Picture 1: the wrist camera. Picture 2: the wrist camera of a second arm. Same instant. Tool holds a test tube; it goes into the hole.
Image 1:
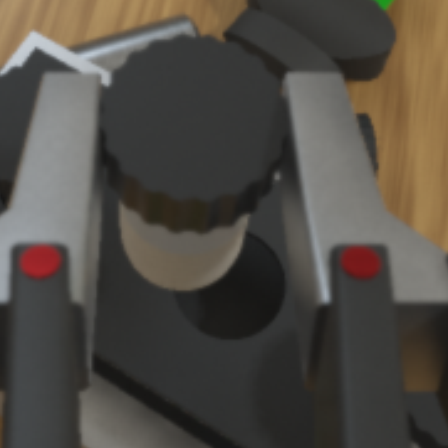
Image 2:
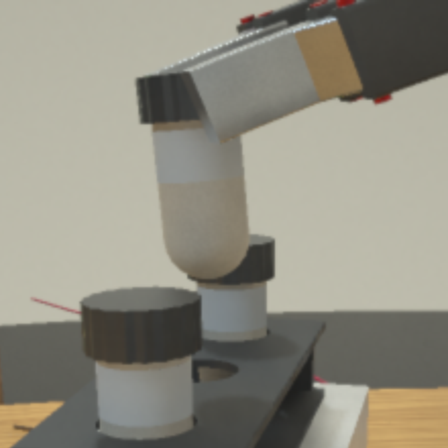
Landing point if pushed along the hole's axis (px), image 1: x=176, y=289
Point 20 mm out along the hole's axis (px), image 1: x=235, y=253
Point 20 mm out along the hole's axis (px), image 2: x=193, y=299
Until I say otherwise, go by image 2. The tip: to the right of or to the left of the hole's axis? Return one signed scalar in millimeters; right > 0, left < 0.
4.5
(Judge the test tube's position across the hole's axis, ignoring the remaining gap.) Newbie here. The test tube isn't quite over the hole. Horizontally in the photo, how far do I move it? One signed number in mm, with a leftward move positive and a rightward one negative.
+4.5 mm
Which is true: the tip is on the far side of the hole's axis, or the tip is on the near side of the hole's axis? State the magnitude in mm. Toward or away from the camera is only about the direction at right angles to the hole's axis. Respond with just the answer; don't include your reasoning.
Near side, 10.2 mm
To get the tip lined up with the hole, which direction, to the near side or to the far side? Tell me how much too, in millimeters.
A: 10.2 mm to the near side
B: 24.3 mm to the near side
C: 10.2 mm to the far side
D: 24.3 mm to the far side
C
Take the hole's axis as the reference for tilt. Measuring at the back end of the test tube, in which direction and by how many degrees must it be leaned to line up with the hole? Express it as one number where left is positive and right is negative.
-4°
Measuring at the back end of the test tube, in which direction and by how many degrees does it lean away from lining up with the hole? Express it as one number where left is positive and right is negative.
+4°
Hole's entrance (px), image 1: x=229, y=282
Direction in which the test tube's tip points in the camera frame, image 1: [-0.03, 0.57, 0.82]
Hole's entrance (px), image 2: x=195, y=370
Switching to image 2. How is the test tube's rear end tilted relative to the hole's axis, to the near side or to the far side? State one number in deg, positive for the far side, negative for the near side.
0
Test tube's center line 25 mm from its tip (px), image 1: x=185, y=193
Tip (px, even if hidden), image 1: x=179, y=248
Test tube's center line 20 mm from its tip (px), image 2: x=203, y=201
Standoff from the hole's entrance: 27.8 mm
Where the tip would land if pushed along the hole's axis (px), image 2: x=212, y=380
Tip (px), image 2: x=210, y=277
